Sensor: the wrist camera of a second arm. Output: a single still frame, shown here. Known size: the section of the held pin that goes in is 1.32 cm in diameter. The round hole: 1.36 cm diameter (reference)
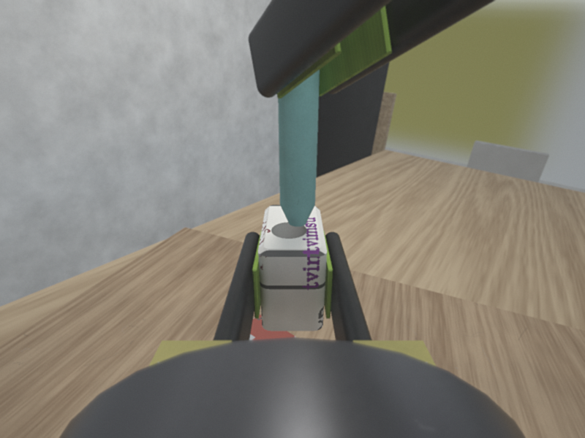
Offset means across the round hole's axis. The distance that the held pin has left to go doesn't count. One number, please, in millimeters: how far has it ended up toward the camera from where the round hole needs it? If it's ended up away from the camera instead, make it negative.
-2 mm
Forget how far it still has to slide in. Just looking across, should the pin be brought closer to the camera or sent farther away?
closer
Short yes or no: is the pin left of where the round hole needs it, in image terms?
No
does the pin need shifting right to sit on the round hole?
no
